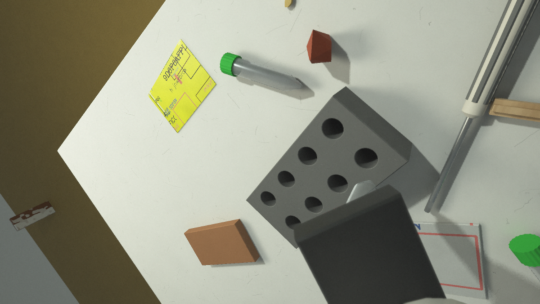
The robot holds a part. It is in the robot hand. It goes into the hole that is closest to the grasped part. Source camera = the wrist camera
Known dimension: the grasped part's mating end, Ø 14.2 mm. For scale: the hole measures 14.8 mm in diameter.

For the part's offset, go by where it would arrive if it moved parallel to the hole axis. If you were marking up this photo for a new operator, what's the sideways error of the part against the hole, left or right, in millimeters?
Right, 8.0 mm
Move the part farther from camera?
No
